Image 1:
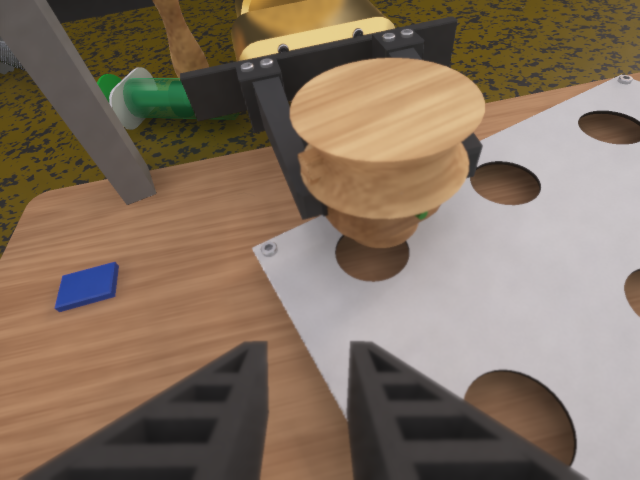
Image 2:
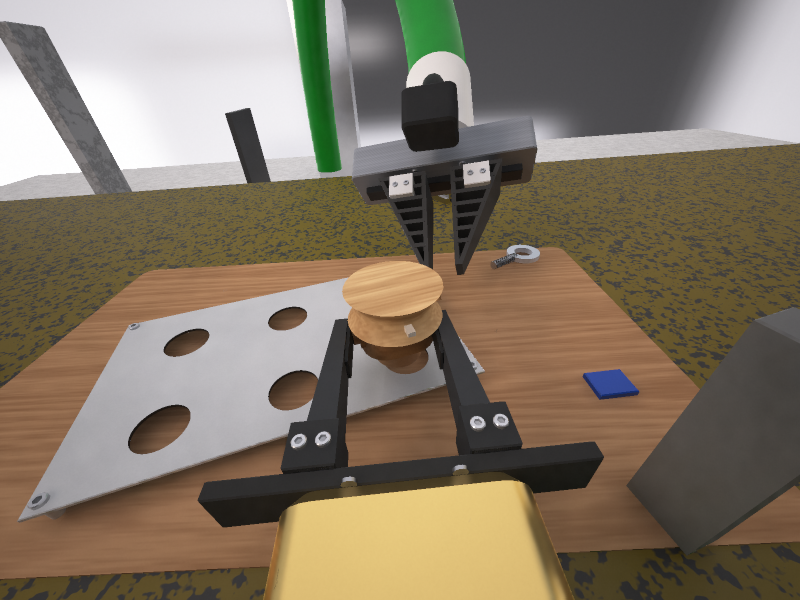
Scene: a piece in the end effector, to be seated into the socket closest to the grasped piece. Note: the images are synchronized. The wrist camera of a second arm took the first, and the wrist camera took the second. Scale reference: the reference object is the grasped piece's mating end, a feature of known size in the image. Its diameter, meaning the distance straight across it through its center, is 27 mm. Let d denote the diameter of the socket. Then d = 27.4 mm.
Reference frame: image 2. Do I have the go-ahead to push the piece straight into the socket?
Not yet. Move the piece 4.4 mm to the right and 4.9 mm away from the viewer. Then slide it straight in.
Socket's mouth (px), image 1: [371, 250]
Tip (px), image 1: [379, 220]
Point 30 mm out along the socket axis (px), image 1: [372, 189]
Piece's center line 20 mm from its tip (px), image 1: [381, 176]
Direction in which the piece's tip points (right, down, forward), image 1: [0.09, 0.62, 0.78]
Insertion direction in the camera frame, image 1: [0.09, 0.62, 0.78]
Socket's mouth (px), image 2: [405, 356]
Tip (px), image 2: [397, 350]
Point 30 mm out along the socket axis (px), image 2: [403, 317]
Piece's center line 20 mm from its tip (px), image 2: [395, 324]
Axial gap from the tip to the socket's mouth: 10.1 mm
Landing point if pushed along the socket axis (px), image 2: [398, 363]
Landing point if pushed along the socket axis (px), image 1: [379, 238]
